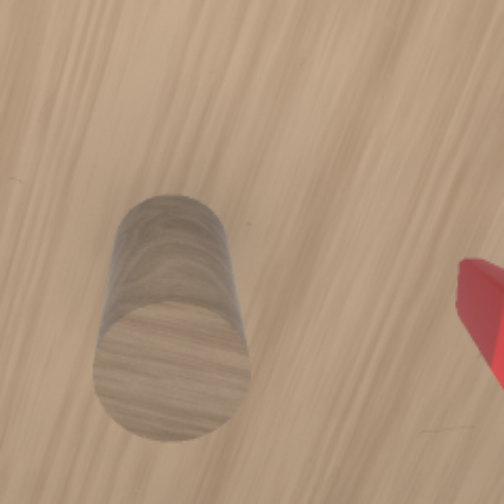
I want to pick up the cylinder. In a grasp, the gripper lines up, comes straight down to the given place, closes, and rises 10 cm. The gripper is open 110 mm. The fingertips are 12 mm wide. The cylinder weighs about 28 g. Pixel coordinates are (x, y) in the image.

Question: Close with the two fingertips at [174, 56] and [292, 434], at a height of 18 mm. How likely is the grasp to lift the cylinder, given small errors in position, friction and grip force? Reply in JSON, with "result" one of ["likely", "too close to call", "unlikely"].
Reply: {"result": "too close to call"}
